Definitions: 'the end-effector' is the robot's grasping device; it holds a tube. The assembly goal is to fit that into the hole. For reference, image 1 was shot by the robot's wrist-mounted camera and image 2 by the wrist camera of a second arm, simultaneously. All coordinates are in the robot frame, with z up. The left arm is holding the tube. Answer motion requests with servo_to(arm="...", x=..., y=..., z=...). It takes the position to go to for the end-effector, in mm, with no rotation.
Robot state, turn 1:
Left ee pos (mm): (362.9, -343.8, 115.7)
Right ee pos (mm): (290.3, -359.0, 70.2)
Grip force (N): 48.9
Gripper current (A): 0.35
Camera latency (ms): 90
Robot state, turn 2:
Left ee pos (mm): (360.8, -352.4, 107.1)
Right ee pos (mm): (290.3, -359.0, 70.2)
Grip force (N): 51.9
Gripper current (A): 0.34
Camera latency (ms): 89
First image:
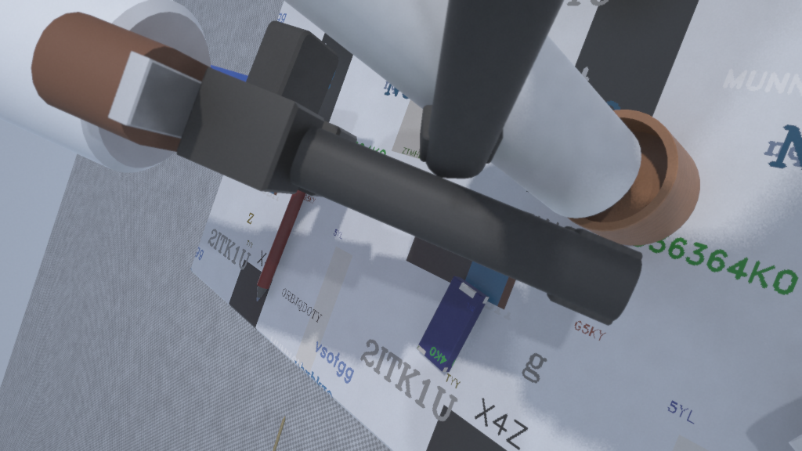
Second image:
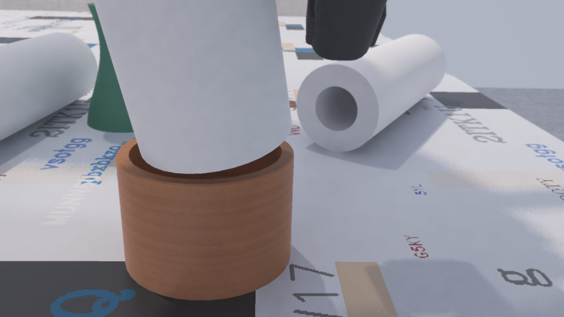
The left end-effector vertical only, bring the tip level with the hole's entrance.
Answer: servo_to(arm="left", x=360.8, y=-352.4, z=100.5)

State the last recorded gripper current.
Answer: 0.34 A
